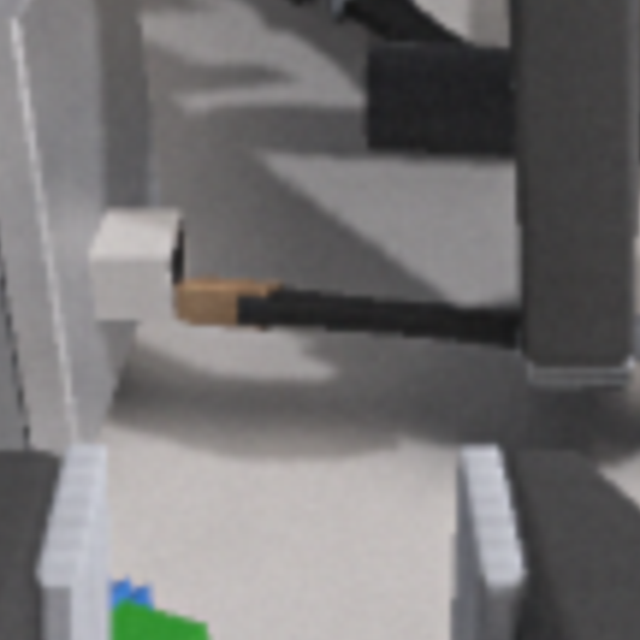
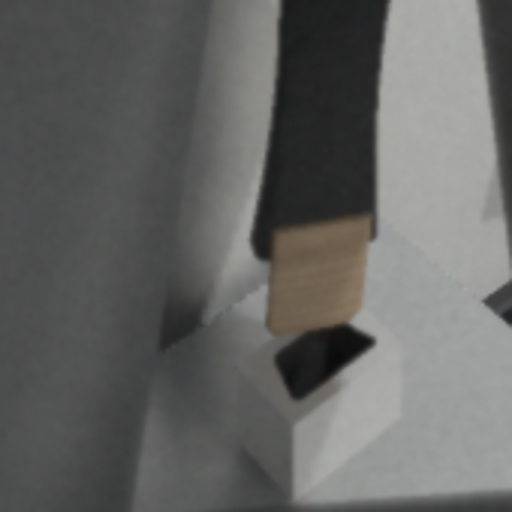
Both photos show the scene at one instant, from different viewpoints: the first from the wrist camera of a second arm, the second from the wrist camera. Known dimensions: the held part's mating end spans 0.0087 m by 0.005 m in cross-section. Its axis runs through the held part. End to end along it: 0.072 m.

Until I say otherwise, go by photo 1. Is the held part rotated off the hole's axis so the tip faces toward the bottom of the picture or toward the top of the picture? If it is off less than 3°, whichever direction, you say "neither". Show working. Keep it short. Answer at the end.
Tip at [183, 299]
30 mm back along its center line: [437, 320]
If it were straight, that would be at [440, 298]
The difference has a component of 22.0 px toward the bottom of the picture
At about 8.64 px/mm, that's 22.0 / 8.64 = 2.5 mm
Its rear end leans asin(2.5 / 30) = 5° that way, so its tip points toward the top of the picture
So: up
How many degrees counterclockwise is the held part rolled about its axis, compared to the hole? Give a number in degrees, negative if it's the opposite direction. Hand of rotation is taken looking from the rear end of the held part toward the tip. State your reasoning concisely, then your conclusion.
Across its tip, its midline runs from [182, 317] to [183, 281]
Matched to the hole, that would run from [184, 315] to [181, 283]
So it's rolled about 23° clockwise
So: -23
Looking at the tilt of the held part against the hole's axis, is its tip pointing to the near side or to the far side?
far side
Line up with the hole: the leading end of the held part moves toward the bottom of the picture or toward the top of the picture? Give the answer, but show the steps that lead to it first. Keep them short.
Tip at [183, 299], hole at [177, 264]
Gap along the axis ≈ 0.5 mm
Pushed straight in, it lands at [178, 299]
Its miss has a component of 35.3 px toward the bottom of the picture
Scale that way ≈ 8.61 px/mm
Offset = 35.3 / 8.61 = 4.1 mm
So: up
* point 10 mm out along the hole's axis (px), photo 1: [263, 263]
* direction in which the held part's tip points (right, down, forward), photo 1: [-0.99, -0.08, 0.09]
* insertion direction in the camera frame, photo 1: [-1.00, 0.00, 0.00]
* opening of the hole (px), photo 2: [320, 353]
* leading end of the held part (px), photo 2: [307, 311]
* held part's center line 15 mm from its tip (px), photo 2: [320, 164]
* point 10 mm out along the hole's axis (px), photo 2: [320, 263]
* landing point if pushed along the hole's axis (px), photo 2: [307, 316]
